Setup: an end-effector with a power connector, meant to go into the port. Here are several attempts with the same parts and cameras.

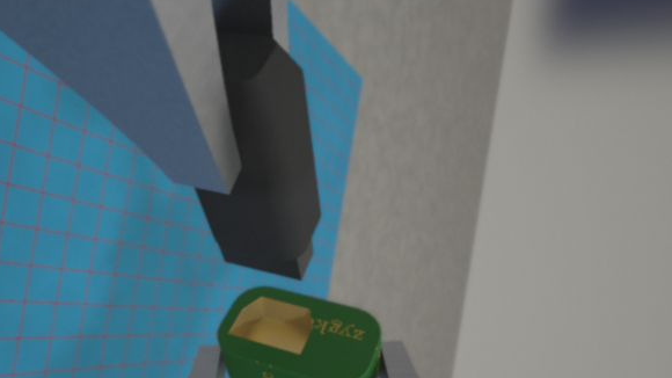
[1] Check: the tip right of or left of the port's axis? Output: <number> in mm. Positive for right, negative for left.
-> 2.5
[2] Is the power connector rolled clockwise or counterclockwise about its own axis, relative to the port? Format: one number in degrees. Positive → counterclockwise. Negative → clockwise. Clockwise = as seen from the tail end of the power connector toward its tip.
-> 0

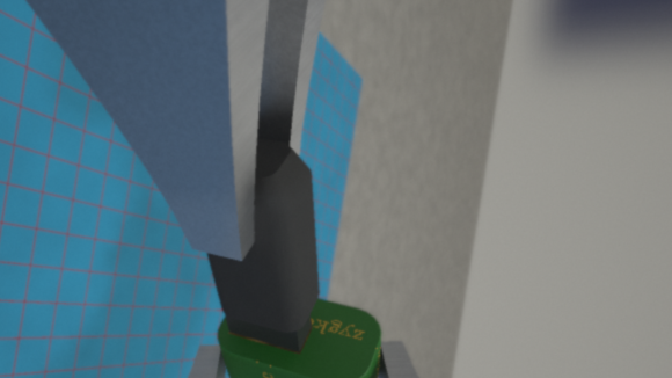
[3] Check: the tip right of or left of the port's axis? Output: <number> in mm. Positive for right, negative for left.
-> 0.0
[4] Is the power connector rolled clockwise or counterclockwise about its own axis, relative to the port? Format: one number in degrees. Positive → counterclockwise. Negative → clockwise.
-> 0

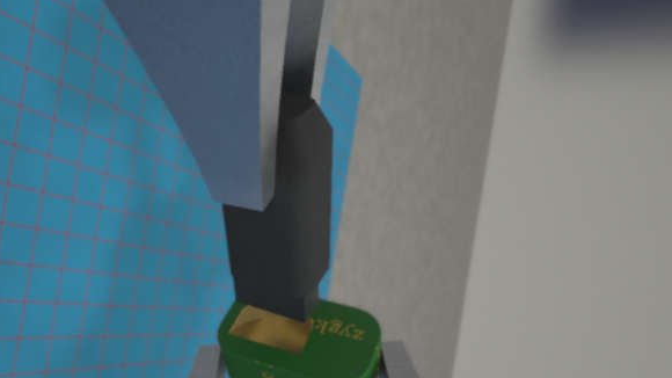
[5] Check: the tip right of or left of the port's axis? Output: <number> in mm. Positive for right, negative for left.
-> 2.8
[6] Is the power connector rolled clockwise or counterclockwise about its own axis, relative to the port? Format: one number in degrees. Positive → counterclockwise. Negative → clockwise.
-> -3

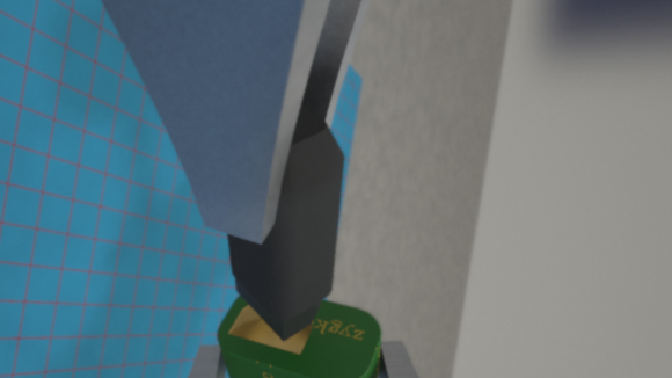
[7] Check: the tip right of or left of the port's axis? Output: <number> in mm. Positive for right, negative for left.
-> 2.5
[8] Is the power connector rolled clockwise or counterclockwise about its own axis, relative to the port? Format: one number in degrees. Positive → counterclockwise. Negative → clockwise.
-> -30

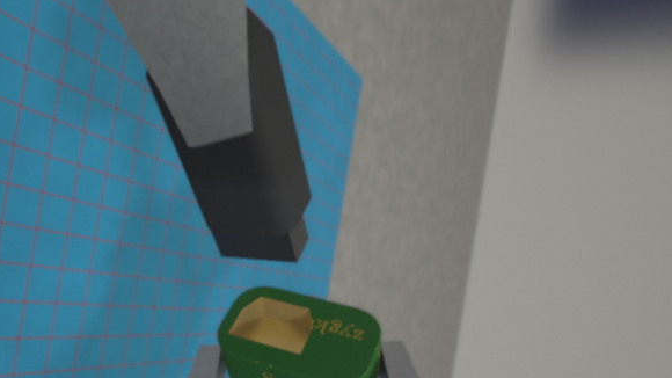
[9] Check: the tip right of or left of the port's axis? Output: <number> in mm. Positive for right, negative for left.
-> 1.8
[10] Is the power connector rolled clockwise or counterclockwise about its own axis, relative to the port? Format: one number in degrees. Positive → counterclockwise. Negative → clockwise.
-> 3

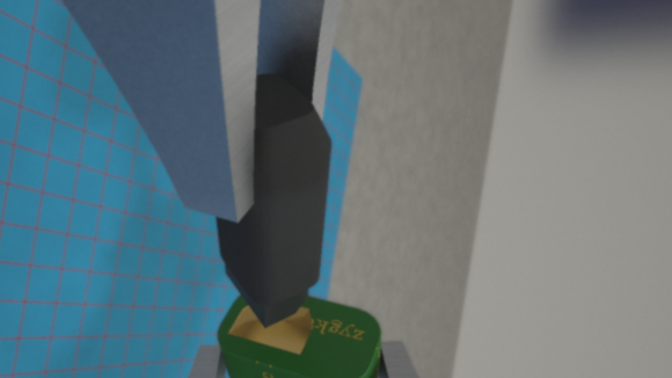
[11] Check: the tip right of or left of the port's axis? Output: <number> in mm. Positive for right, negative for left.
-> 0.1
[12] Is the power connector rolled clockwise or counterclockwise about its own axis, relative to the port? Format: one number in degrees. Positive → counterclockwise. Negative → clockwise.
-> -36

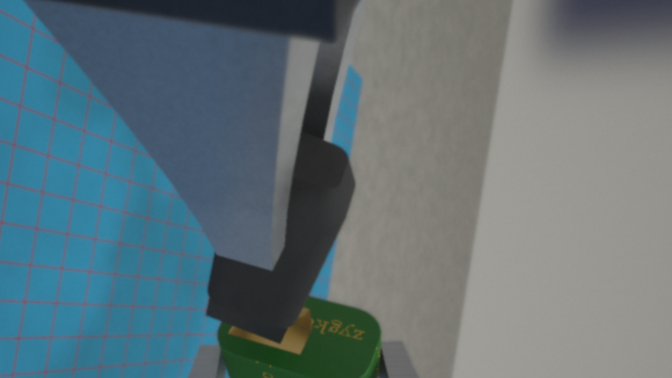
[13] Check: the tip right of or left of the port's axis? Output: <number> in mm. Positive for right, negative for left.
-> -4.9
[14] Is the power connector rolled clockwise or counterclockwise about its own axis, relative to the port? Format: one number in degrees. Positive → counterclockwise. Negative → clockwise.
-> 7

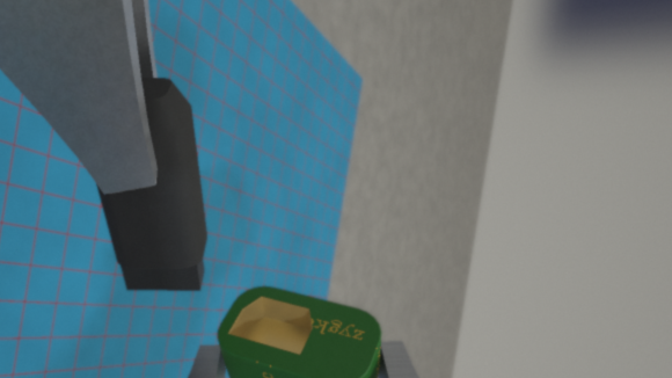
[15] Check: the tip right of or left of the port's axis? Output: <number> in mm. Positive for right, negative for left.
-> -23.1
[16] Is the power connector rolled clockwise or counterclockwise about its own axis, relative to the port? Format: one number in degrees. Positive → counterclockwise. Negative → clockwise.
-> 22
